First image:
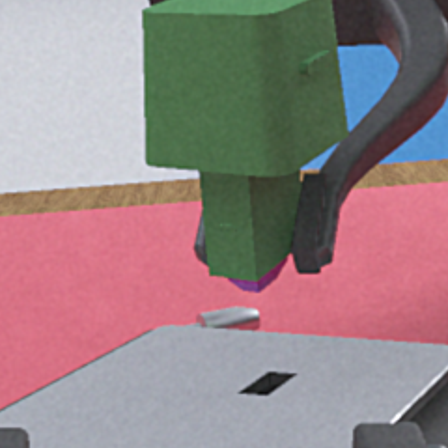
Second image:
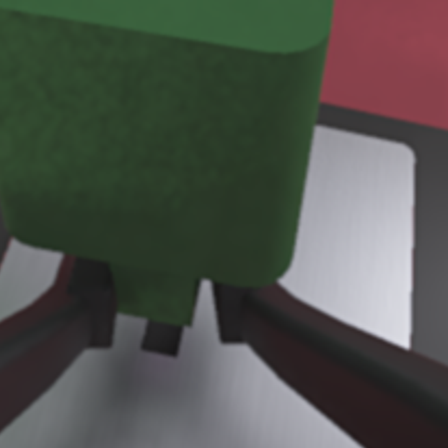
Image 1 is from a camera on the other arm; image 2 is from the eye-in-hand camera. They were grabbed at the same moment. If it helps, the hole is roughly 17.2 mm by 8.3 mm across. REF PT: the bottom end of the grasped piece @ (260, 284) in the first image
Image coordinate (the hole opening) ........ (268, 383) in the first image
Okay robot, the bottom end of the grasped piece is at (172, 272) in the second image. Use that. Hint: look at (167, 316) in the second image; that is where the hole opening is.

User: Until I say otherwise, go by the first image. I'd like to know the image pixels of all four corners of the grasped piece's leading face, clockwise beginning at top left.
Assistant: (242, 291), (260, 276), (277, 278), (259, 293)

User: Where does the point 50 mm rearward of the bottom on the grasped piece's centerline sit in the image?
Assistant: (243, 73)

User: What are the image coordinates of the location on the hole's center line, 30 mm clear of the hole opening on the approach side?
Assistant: (258, 264)

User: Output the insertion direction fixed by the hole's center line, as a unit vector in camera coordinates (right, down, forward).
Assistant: [0.07, 0.94, 0.35]

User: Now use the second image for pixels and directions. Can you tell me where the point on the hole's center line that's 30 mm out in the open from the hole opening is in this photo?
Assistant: (172, 261)

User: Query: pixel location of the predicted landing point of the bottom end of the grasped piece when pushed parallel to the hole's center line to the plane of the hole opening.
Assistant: (167, 316)

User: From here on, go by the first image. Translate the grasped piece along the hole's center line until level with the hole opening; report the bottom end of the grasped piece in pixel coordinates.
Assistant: (268, 383)

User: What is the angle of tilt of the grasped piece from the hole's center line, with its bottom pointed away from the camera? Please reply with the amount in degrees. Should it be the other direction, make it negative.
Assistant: 8

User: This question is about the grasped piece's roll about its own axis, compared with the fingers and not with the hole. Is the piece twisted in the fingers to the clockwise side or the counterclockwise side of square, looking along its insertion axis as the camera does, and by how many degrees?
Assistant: the clockwise side, 14 degrees

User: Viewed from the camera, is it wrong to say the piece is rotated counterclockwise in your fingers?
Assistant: Yes

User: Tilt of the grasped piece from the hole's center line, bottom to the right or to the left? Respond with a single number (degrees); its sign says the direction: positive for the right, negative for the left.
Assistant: 0

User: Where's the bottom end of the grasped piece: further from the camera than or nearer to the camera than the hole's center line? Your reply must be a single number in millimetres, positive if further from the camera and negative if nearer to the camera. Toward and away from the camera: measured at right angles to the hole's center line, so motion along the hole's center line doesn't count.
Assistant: 0.1

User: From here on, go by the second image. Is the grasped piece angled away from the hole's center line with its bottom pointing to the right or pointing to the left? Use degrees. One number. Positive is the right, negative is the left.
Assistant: 3
